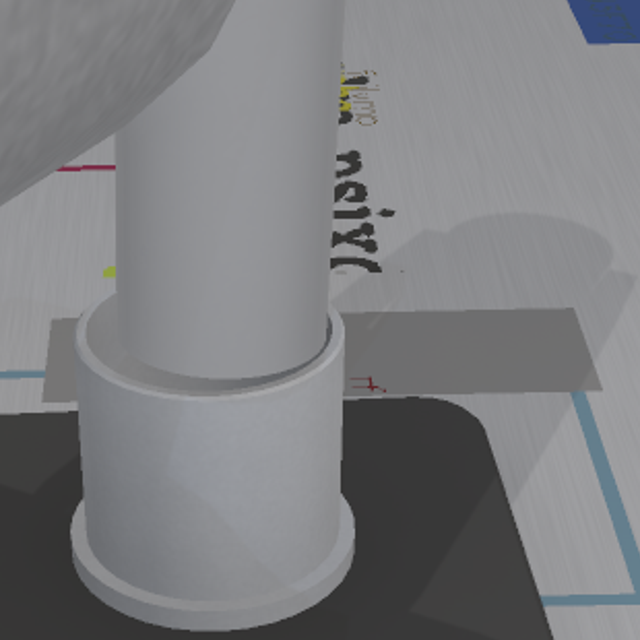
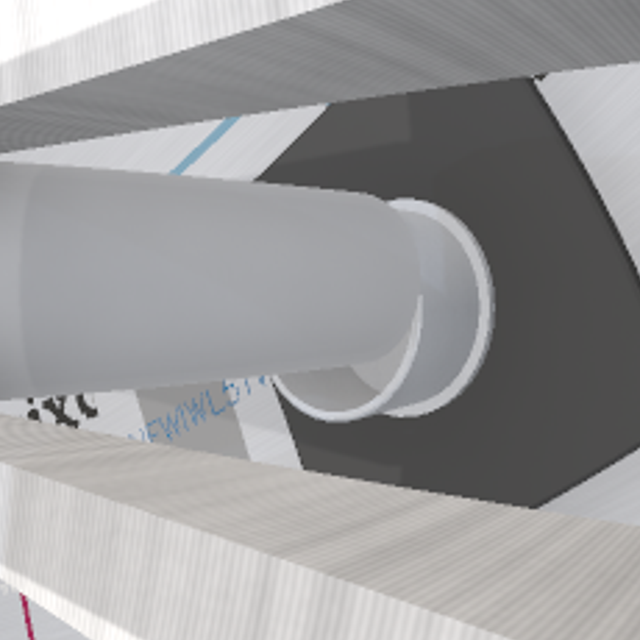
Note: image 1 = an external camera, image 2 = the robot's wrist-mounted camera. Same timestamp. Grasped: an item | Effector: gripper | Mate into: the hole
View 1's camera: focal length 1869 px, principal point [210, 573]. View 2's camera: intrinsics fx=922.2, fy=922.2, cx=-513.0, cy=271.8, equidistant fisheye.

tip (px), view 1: [221, 332]
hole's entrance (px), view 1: [208, 327]
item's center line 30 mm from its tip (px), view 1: [227, 73]
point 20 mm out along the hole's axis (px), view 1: [205, 171]
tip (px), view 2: [355, 278]
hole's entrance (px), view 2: [333, 312]
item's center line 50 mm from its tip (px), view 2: [136, 280]
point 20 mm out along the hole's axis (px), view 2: [269, 316]
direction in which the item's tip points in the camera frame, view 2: [1.00, 0.00, 0.08]
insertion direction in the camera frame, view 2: [0.99, 0.00, 0.15]
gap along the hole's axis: 3.7 mm
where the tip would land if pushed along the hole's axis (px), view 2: [365, 278]
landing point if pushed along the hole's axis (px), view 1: [221, 360]
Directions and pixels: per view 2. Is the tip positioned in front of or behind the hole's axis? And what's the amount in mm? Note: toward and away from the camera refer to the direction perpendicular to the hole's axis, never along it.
in front, 6.3 mm
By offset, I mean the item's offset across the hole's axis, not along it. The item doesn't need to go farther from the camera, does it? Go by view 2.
Yes, it does.
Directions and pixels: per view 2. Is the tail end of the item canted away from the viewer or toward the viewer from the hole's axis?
away
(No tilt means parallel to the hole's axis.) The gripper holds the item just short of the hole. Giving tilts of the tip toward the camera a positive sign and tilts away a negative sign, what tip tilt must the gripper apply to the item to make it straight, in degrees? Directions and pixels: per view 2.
-4°
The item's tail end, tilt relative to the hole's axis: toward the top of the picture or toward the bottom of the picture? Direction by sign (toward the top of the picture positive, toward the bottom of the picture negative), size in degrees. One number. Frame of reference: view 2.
0
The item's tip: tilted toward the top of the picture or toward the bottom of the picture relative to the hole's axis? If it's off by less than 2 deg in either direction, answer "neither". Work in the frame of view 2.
neither
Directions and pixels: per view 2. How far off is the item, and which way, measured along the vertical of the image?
4.8 mm toward the top
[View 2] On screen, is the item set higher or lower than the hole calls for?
higher
